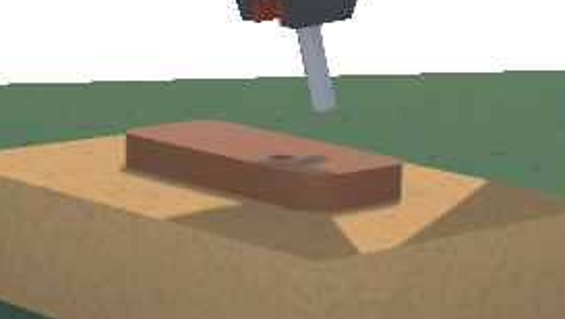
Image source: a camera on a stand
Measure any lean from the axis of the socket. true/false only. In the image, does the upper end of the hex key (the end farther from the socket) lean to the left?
true

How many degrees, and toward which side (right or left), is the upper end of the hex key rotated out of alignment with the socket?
13° to the left

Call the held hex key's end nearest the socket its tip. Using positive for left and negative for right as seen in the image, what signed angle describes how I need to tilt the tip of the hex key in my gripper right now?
13°

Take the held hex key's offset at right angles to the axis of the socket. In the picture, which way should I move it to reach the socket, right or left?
left

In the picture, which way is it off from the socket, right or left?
right

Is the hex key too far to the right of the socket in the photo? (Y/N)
Y
